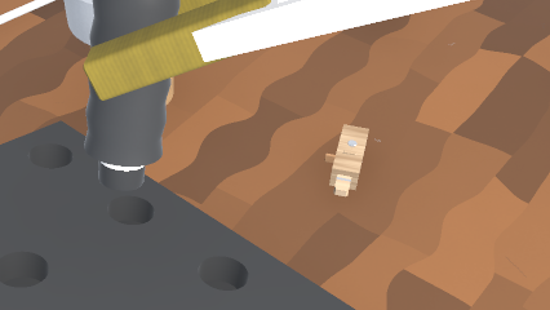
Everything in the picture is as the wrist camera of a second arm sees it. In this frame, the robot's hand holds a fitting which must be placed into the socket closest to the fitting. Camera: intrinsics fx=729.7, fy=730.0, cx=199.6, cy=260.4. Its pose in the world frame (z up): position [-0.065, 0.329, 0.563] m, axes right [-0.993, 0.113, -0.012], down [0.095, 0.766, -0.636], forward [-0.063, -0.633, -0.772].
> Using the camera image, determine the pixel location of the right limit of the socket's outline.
[154, 212]
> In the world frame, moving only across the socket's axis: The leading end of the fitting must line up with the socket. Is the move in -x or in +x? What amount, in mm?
-x, 4.0 mm
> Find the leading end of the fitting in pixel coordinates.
[120, 180]
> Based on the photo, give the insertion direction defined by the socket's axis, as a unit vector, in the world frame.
[0.16, 0.15, -0.98]
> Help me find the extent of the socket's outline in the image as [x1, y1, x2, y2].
[107, 195, 154, 224]
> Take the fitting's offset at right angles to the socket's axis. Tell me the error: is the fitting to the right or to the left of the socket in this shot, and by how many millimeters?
To the left, 3.3 millimeters
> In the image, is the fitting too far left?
Yes
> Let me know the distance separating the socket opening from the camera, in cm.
20.1 cm
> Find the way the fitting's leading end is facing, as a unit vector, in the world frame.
[0.18, 0.27, -0.95]
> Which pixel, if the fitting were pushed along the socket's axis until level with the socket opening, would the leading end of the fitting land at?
[117, 229]
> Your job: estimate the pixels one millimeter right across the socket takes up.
3.7
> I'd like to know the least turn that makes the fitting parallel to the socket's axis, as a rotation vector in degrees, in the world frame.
[-7, 1, -1]
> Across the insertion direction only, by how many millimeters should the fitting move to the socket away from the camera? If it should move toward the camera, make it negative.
+9.1 mm
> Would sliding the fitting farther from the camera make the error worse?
No
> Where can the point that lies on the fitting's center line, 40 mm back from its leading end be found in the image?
[134, 19]
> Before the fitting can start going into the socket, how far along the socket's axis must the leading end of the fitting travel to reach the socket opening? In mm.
15.9 mm
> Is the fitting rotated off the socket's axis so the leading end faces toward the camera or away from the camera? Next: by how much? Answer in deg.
Toward, 7°
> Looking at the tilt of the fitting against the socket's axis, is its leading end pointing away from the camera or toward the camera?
Toward
